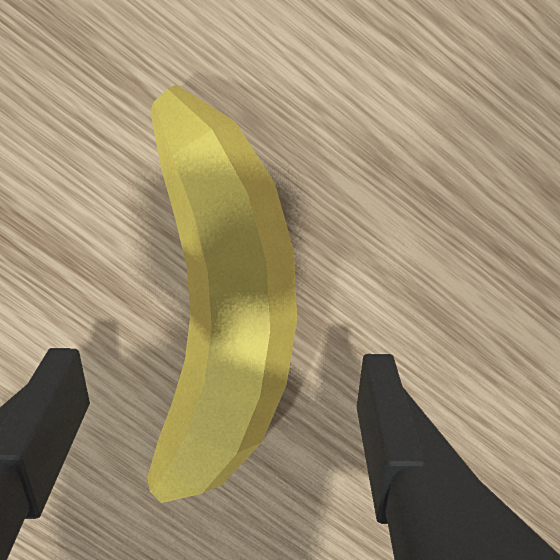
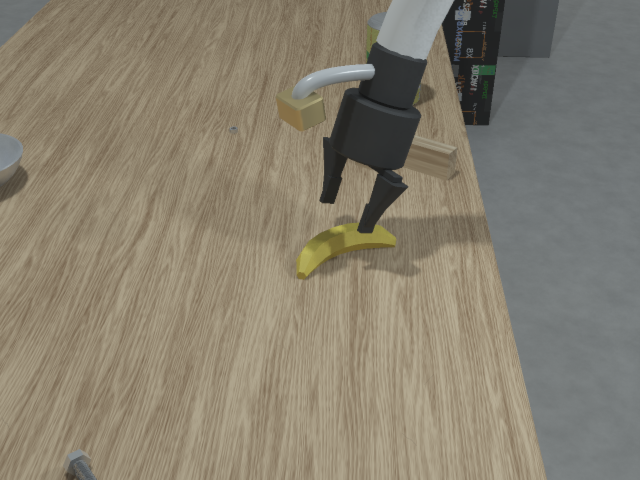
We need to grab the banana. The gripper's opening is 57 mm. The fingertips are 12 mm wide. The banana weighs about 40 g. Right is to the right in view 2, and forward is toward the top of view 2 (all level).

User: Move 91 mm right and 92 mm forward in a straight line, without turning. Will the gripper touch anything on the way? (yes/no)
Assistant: no
